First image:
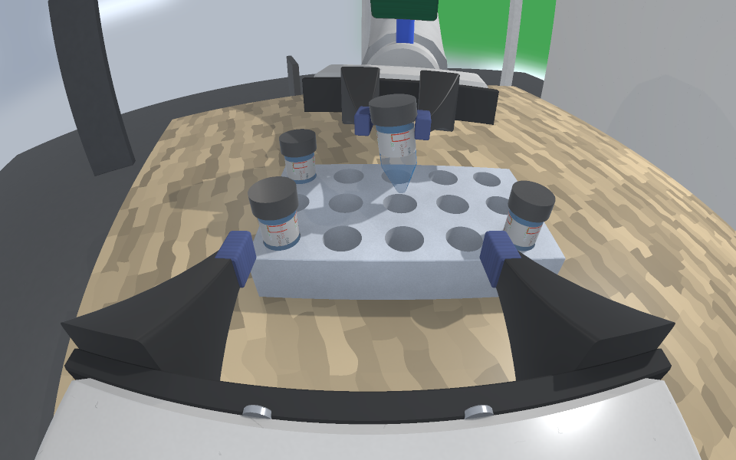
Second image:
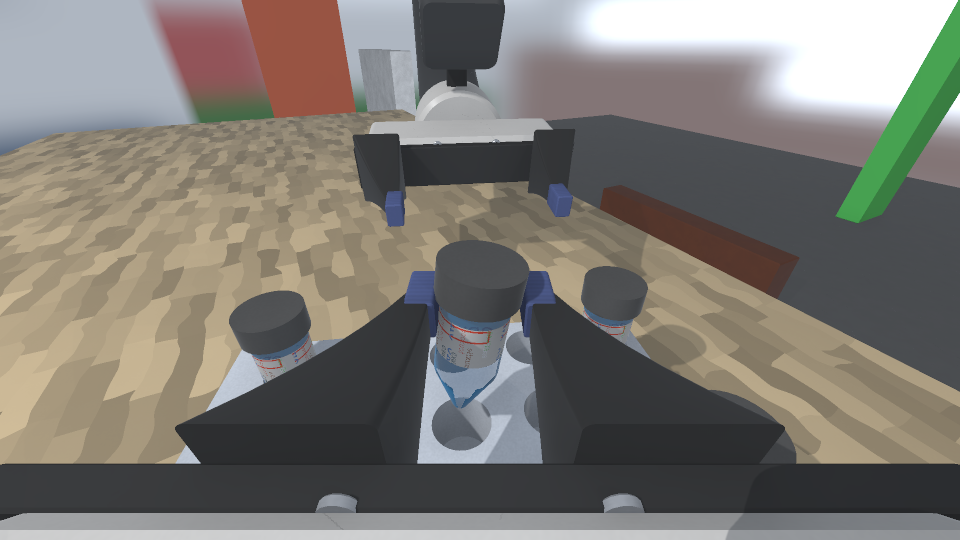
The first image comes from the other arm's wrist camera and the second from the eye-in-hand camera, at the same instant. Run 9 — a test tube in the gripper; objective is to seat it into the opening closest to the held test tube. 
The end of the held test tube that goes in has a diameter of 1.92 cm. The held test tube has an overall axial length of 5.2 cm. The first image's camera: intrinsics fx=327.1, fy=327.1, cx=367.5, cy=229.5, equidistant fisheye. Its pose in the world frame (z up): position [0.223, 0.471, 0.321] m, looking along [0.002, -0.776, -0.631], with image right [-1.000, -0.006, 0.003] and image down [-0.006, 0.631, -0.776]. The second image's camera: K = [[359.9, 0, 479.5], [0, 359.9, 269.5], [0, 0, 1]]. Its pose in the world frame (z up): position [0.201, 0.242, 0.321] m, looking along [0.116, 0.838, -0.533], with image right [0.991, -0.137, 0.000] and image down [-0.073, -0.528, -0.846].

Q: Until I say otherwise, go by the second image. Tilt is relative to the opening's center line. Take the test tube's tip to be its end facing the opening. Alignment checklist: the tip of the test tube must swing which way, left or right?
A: right

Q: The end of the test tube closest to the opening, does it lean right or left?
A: It leans left.

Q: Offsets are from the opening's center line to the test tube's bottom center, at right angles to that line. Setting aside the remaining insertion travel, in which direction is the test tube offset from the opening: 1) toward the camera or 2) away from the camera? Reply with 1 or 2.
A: 2

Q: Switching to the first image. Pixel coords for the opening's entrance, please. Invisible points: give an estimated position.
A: (400, 203)

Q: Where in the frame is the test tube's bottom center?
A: (401, 191)

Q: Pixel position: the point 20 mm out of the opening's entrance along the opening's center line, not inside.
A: (402, 172)

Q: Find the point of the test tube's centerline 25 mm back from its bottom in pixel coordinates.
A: (397, 150)

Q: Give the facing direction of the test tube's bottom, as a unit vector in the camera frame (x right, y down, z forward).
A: [0.13, 0.77, 0.62]

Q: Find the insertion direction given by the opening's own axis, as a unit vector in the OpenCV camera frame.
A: [0.00, 0.78, 0.63]

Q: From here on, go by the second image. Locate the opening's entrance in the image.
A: (461, 422)

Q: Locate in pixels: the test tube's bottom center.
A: (460, 401)

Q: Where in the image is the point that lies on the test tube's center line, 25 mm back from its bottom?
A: (469, 344)

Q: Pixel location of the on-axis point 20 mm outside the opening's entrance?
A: (460, 380)

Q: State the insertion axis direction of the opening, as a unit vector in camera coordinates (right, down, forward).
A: [0.00, 0.85, 0.53]

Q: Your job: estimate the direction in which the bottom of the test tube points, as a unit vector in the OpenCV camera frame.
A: [-0.14, 0.84, 0.52]

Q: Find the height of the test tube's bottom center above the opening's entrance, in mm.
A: 8.9 mm

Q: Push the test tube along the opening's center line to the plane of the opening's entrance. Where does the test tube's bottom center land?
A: (460, 419)

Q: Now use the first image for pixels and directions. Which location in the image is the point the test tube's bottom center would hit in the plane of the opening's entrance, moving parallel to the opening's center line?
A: (400, 204)
